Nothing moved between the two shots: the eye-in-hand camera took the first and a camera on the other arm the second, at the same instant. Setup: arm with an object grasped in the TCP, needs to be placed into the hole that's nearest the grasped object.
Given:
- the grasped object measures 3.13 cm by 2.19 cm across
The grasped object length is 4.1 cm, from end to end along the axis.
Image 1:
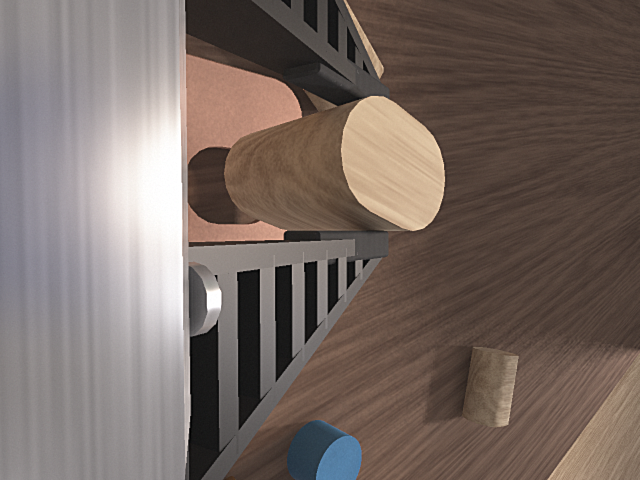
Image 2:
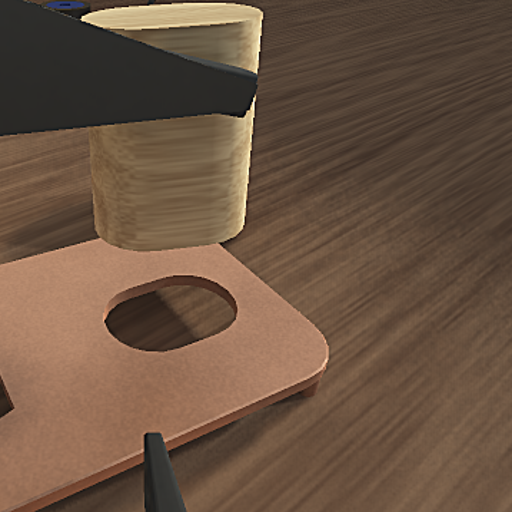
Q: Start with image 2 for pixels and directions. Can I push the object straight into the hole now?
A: Not yet. Tilt the object's tail end 3° right, pivoting on its leading end. Roll it 18° counterclockwise, as seen from its tail end. Shift the object 1.7 mm right and 1.1 mm away from the camera. Then guide it straight in.

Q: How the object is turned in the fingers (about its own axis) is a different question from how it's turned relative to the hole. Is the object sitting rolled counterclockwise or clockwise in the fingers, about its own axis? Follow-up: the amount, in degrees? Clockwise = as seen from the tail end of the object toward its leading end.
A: clockwise, 18°
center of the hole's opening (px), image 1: [233, 186]
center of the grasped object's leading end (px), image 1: [277, 183]
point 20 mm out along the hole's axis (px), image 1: [272, 184]
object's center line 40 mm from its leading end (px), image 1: [396, 166]
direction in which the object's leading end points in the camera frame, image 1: [-0.66, -0.03, 0.75]
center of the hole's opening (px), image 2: [171, 310]
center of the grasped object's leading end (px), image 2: [169, 220]
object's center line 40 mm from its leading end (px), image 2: [170, 19]
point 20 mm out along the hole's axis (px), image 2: [176, 238]
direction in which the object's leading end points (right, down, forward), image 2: [0.04, 0.86, 0.51]
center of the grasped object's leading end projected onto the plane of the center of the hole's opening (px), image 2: [163, 312]
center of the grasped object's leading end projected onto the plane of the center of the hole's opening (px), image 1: [227, 186]
